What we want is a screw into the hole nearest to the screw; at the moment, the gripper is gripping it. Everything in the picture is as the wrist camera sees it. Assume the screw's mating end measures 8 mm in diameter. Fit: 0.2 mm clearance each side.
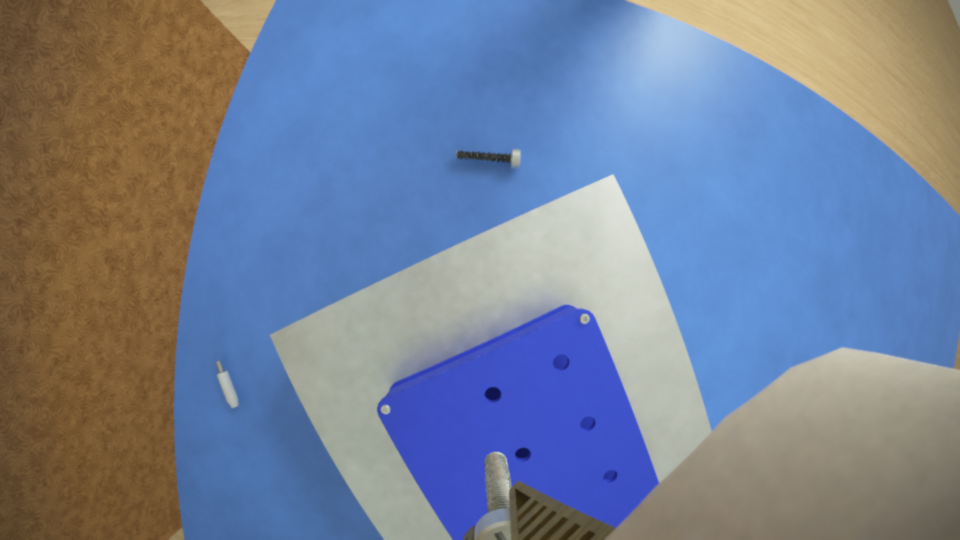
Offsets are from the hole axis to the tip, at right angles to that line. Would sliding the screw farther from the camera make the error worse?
Yes
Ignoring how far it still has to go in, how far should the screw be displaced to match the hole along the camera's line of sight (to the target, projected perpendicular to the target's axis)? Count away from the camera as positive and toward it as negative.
-7 mm
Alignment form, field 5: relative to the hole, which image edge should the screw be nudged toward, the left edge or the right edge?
Right edge
